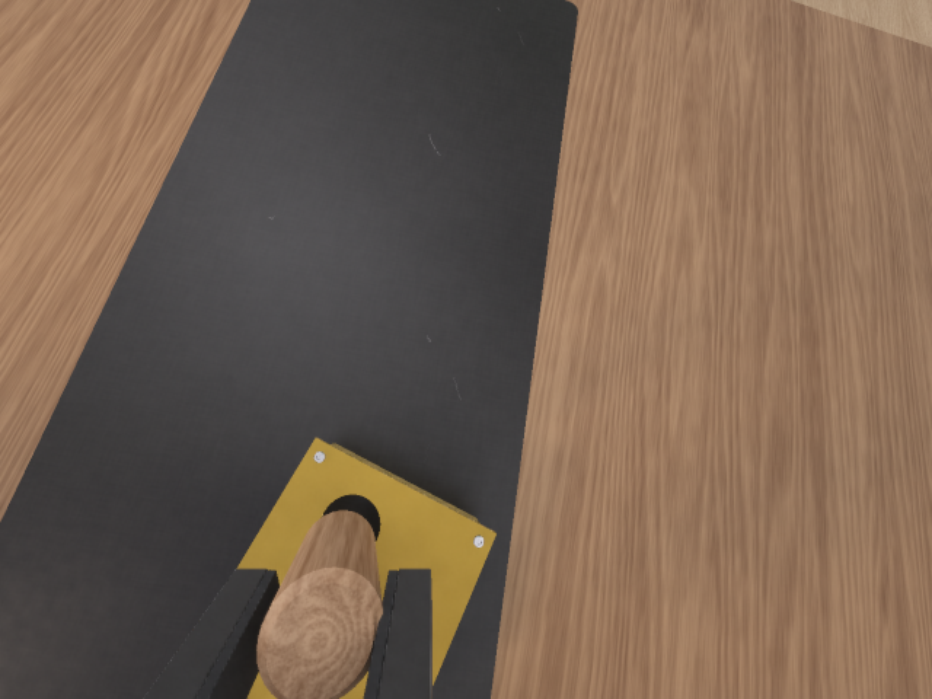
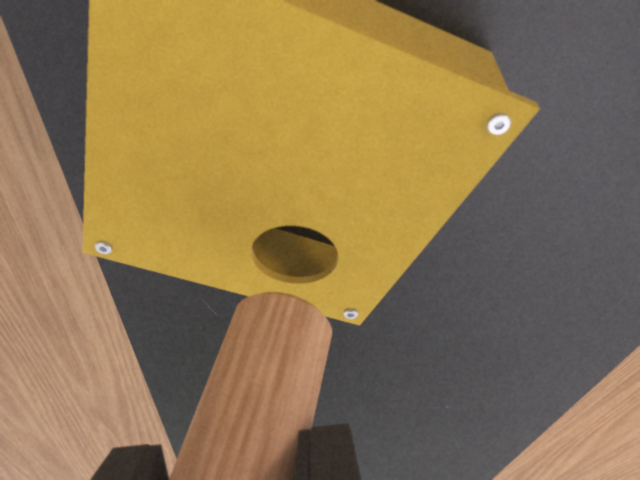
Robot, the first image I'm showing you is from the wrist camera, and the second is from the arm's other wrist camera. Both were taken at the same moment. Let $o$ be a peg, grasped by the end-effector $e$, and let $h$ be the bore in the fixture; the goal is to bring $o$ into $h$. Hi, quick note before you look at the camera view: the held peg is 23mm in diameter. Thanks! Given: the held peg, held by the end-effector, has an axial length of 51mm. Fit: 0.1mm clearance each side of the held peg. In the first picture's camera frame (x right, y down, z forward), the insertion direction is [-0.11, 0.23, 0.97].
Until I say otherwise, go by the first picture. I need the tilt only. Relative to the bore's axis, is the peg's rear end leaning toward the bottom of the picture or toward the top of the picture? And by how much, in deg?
0°
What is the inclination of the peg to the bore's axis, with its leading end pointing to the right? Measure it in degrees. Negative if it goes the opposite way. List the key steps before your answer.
Leading end at (339, 546)
50 mm back along its center line: (322, 638)
If it were straight, that would be at (278, 641)
The difference has a component of 43.4 px to the right
At about 5.57 px/mm, that's 43.4 / 5.57 = 7.8 mm
Its rear end leans asin(7.8 / 50) = 9° that way, so its leading end points to the left
Answer: -9
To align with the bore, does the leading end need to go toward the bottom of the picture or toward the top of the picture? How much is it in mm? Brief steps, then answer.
Leading end at (339, 546), bore at (349, 526)
Gap along the axis ≈ 19.6 mm
Pushed straight in, it lands at (350, 529)
Its miss has a component of 2.3 px toward the bottom of the picture
Scale that way ≈ 2.86 px/mm
Offset = 2.3 / 2.86 = 0.8 mm
Answer: Up, 0.8 mm
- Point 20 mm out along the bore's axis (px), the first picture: (338, 544)
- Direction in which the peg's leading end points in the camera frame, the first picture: [-0.26, 0.22, 0.94]
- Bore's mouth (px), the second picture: (294, 256)
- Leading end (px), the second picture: (285, 316)
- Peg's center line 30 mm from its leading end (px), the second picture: (246, 445)
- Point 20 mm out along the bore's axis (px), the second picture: (287, 320)
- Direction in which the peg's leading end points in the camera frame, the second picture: [0.20, -0.72, 0.67]
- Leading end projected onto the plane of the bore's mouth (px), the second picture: (292, 254)
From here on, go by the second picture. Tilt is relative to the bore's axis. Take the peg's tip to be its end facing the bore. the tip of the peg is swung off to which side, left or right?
right
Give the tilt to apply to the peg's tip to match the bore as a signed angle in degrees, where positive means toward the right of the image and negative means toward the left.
-9°
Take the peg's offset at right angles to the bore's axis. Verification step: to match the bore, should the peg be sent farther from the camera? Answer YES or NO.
YES
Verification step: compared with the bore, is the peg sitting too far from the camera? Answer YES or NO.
NO
